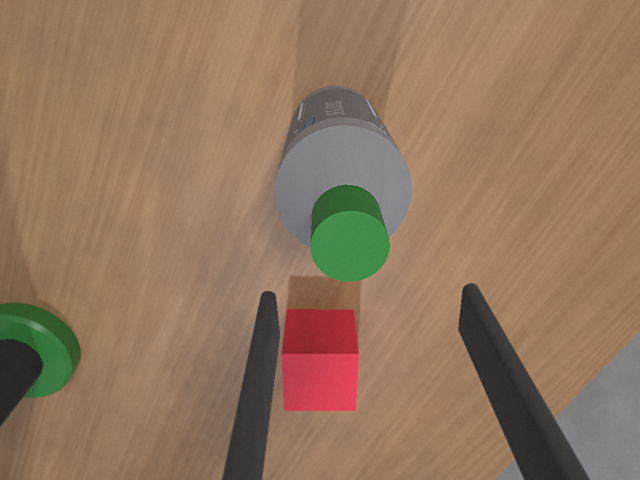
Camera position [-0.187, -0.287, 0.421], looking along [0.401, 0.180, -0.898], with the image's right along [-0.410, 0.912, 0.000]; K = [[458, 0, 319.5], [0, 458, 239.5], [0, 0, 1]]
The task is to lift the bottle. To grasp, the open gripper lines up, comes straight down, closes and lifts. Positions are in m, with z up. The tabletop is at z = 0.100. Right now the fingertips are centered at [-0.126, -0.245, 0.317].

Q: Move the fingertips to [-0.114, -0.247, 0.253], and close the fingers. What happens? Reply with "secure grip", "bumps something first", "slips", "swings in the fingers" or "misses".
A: secure grip

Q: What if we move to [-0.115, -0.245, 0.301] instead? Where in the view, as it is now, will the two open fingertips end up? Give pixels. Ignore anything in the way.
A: [269, 311] and [425, 305]

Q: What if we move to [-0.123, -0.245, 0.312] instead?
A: [276, 312] and [448, 305]

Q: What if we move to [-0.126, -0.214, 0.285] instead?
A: [368, 290] and [510, 285]

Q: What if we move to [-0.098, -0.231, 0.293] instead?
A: [290, 348] and [431, 343]

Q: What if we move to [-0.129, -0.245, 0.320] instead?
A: [281, 311] and [467, 304]

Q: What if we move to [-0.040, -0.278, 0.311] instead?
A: [101, 456] and [241, 452]

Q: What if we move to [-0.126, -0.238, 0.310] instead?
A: [304, 307] and [474, 300]

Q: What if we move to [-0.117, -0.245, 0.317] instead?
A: [266, 339] and [441, 333]
